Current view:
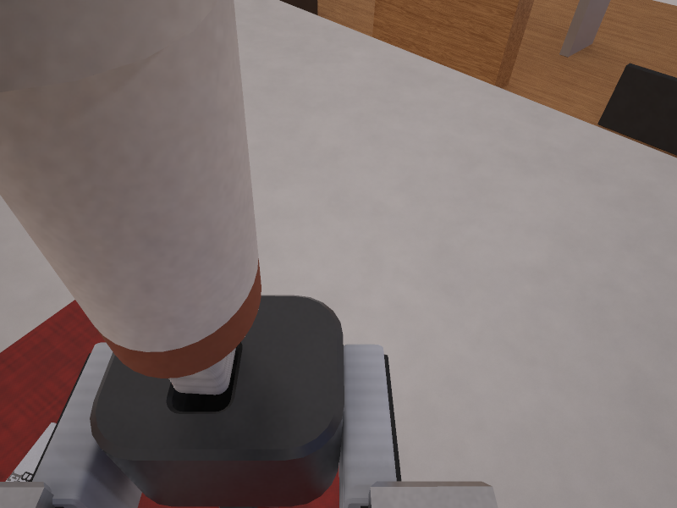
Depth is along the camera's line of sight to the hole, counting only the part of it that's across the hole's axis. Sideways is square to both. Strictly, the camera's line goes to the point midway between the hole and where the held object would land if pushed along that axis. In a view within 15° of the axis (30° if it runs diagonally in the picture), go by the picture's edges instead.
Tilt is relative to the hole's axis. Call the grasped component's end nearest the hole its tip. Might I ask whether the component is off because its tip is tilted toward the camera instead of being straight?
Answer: No
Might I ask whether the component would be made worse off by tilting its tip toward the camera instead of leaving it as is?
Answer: No
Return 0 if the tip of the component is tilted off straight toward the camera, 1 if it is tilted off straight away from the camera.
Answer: 1
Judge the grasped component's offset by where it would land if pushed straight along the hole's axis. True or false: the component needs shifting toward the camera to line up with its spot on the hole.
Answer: True
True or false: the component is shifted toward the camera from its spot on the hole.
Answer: False
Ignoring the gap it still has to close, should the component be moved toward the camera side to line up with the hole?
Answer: Yes
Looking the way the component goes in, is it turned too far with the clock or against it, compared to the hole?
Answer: With it
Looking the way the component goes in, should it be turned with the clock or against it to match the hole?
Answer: Against it
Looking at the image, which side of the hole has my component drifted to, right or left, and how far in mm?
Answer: Right, 0.8 mm
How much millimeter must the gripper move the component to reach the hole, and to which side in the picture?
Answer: 0.8 mm to the left
